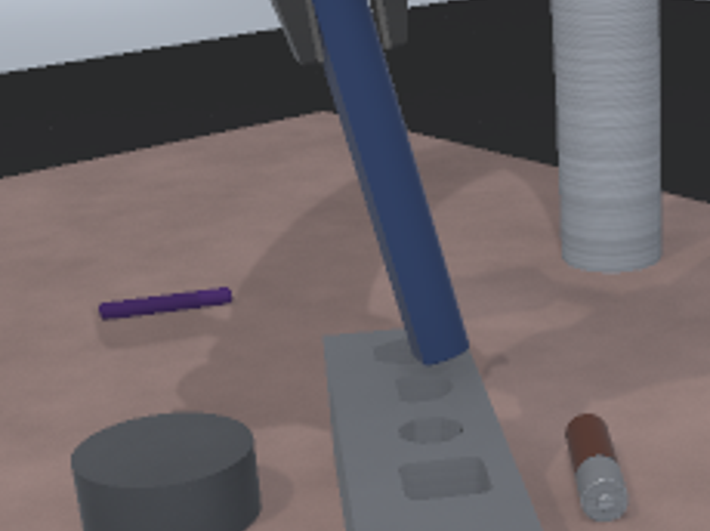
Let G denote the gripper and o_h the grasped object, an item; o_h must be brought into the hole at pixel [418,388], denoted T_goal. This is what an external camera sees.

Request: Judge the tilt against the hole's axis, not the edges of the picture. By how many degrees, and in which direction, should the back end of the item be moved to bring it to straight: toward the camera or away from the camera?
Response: 7°, toward the camera
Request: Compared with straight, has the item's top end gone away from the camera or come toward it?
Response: Away
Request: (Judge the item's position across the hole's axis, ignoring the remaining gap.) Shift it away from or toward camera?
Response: Toward
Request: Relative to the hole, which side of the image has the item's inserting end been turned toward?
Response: Right
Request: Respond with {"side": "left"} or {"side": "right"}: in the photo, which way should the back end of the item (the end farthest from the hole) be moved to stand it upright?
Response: {"side": "right"}
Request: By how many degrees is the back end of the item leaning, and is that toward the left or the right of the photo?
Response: 13°, toward the left.
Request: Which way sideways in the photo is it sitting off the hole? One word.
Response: right
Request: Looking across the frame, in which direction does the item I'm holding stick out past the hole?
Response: To the right.
